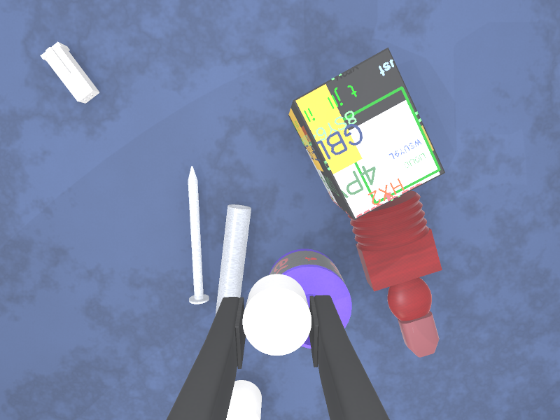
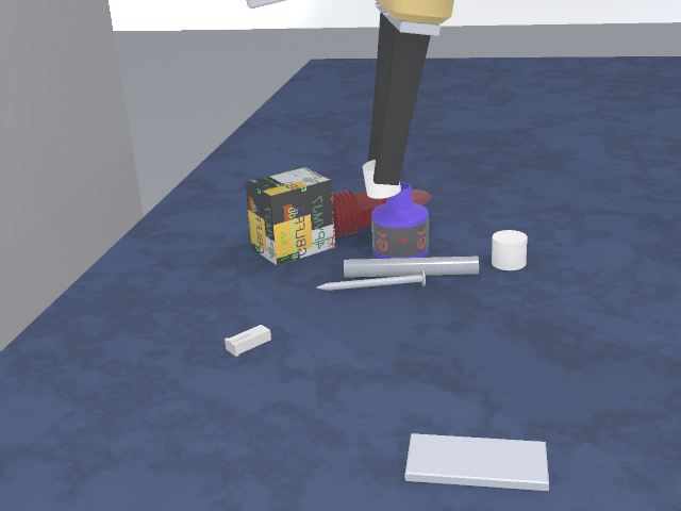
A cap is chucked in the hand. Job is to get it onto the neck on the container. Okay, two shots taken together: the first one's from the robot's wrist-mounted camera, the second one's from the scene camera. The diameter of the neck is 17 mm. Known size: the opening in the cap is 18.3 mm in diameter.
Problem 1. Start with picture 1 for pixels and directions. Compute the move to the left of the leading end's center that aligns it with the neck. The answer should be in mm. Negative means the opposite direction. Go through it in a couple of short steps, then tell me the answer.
Leading end at [277, 303], neck at [313, 329]
Gap along the axis ≈ 2.3 mm
Pushed straight on, it lands at [277, 300]
Its miss has a component of 33.0 px to the left
Scale that way ≈ 2.56 px/mm
Offset = 33.0 / 2.56 = 12.9 mm
=> -12.9
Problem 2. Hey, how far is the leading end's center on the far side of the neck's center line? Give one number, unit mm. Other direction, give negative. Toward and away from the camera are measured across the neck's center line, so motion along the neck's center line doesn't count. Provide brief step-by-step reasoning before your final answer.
Picture 1: leading end at [277, 303], neck at [313, 329]
Picture 2: leading end at [384, 191], neck at [399, 186]
Let g be the gap along the axis, d the offset away from picture 1's camera, and s the offset to the right in picture 1
s ≈ -12.9 mm
In picture 1 it looks -11.8 mm out along the axis: 0.49 g + 0.87 d + 0.08 s = -11.8
In picture 2 it looks -3.4 mm out along the axis: 0.94 g + 0.09 d + 0.34 s = -3.4
Solving: g = 2.4 mm, d = -13.7 mm
=> -13.7
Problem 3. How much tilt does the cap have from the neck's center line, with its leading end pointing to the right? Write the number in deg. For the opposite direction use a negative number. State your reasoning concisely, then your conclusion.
Leading end at [277, 303]
10 mm back along its center line: [277, 311]
If it were straight, that would be at [277, 315]
The difference has a component of 0.4 px to the right
At about 2.84 px/mm, that's 0.4 / 2.84 = 0.1 mm
Its tail end leans asin(0.1 / 10) = 1° that way, so its leading end points to the left
=> -1
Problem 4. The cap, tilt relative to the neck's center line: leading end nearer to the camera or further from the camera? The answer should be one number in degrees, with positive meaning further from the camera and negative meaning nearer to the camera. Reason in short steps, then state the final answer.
If it were straight, the cap would be seen about 25° from end-on
It's seen about 18° from end-on
Its tail end leans 25 - 18 = 7° nearer to the camera, so its leading end points further from the camera
=> 7
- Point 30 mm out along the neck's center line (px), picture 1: [323, 379]
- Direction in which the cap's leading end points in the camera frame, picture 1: [-0.01, -0.05, 1.00]
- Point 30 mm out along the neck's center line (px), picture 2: [398, 143]
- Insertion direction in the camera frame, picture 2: [0.05, 0.90, 0.43]
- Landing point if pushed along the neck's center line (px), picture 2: [384, 195]
